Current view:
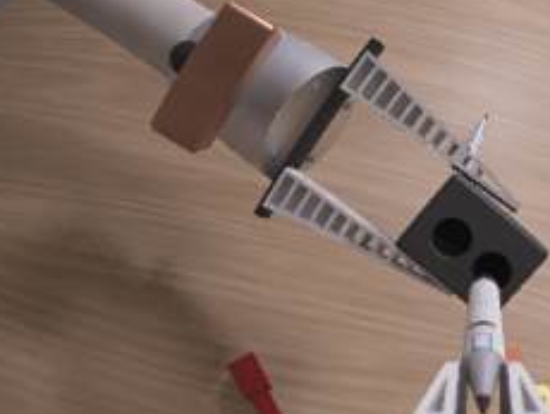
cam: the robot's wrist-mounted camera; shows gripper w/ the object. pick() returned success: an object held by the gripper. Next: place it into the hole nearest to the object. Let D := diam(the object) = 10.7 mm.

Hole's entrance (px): (491,271)
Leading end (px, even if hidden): (484,286)
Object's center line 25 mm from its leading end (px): (483,302)
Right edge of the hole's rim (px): (511,271)
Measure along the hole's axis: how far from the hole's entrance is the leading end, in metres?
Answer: Hard to tell from nearly end-on: about 0.009 to 0.032 m. A side view would help.
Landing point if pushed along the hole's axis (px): (483,280)
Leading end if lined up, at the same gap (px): (492,276)
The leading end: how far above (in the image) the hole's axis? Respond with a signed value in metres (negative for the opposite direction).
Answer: -0.004
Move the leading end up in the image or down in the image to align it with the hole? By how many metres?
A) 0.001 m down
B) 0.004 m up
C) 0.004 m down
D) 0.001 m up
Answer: B
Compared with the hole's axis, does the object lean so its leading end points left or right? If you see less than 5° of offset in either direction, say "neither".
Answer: neither
